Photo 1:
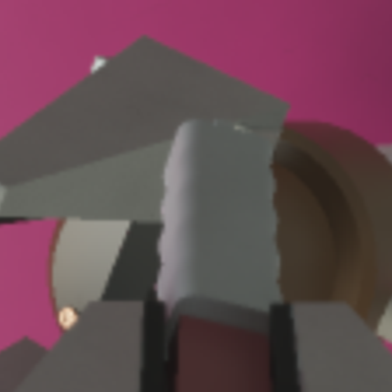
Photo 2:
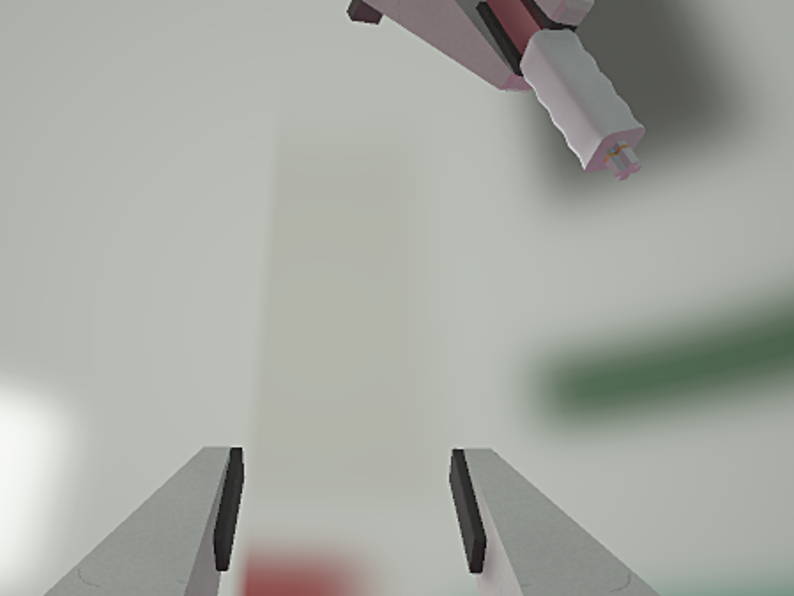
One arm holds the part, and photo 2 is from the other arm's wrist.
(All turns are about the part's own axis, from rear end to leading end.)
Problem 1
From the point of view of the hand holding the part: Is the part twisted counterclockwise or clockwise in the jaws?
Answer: Clockwise
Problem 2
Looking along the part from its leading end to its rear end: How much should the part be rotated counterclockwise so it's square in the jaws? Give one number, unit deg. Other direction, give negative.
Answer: -16
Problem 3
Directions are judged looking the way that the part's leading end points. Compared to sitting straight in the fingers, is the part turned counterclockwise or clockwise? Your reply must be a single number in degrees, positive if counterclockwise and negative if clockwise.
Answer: -16
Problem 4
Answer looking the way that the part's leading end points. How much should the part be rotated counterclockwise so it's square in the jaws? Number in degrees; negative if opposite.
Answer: 16
